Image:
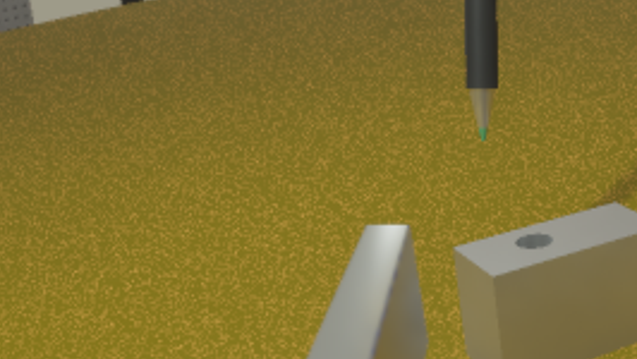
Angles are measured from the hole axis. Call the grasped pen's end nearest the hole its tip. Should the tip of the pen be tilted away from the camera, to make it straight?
Yes
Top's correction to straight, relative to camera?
13° toward the camera.
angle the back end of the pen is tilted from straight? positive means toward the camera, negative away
-13°
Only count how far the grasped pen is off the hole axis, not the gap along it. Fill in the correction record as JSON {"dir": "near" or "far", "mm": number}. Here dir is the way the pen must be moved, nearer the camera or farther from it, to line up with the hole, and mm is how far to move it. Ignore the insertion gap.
{"dir": "near", "mm": 38}
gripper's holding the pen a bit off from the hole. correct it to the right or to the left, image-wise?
to the right
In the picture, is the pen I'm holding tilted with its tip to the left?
Yes
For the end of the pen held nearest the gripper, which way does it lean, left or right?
right
